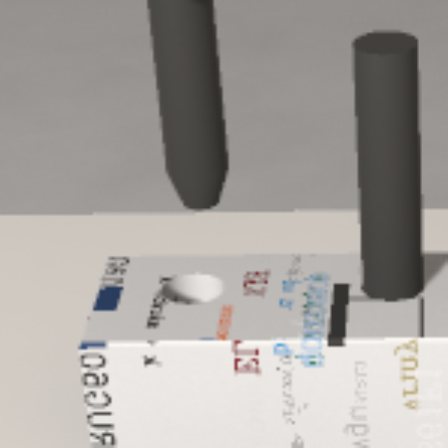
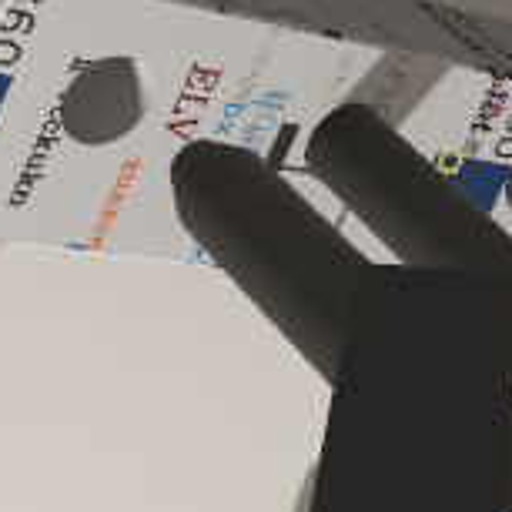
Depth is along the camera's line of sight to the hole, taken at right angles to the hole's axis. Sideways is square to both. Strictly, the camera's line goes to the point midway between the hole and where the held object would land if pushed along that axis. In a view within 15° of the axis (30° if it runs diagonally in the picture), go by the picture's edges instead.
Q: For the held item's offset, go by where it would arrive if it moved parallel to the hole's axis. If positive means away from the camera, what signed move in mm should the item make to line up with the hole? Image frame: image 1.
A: -0.7 mm
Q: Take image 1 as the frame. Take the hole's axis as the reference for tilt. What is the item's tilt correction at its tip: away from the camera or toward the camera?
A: The tip needs 2° away from the camera.
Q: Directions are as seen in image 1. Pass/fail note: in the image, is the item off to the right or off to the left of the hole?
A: Off to the right
